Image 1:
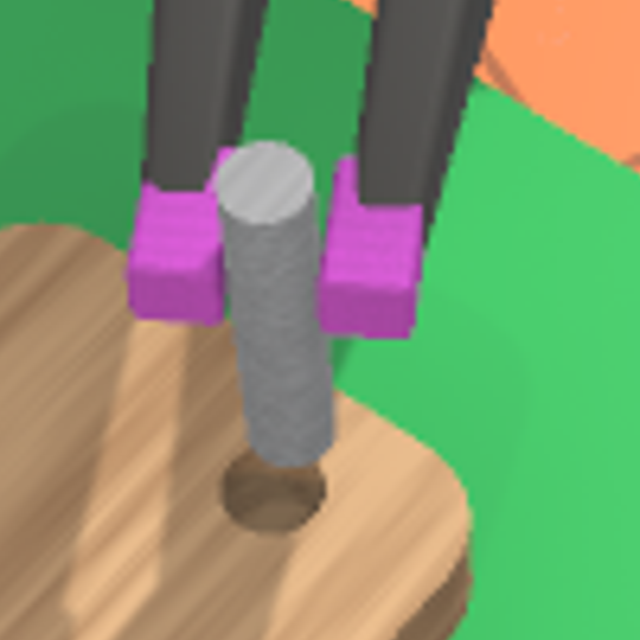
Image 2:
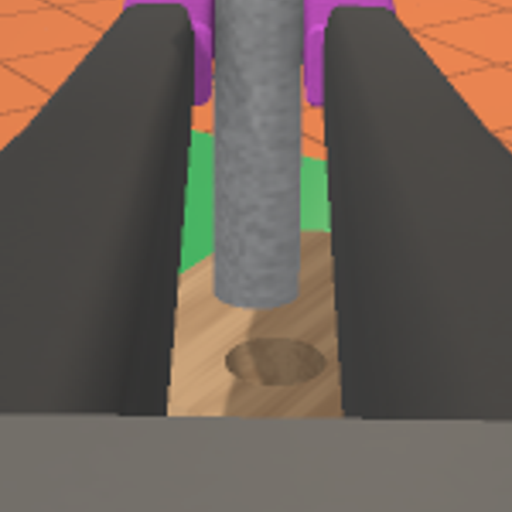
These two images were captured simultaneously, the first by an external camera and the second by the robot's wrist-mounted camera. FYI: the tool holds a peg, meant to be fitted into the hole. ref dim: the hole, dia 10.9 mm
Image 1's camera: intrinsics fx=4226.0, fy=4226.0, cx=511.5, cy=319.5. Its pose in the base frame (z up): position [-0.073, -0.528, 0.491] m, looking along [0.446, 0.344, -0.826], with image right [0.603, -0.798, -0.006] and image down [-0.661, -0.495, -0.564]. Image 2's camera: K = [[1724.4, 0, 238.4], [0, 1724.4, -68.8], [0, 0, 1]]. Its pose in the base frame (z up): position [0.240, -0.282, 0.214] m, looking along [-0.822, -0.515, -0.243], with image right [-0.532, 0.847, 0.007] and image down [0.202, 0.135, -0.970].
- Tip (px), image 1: (291, 428)
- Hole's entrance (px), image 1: (272, 489)
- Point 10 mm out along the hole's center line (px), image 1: (267, 436)
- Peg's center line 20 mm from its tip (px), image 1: (280, 324)
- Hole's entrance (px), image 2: (275, 361)
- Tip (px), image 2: (256, 291)
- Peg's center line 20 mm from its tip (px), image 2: (258, 110)
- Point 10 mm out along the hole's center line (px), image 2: (276, 275)
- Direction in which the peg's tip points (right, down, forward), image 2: [-0.01, 0.98, 0.20]
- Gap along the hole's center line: 9.0 mm
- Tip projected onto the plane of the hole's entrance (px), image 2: (255, 368)
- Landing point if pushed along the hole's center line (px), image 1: (295, 476)
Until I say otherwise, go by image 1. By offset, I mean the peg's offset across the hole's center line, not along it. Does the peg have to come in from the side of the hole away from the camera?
Yes
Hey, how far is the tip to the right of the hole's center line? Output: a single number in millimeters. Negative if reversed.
2.5
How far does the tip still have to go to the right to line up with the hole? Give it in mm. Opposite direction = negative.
-2.5
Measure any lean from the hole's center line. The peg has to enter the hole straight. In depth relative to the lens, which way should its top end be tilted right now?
Away from the lens
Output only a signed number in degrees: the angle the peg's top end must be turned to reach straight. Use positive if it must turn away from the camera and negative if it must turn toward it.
2
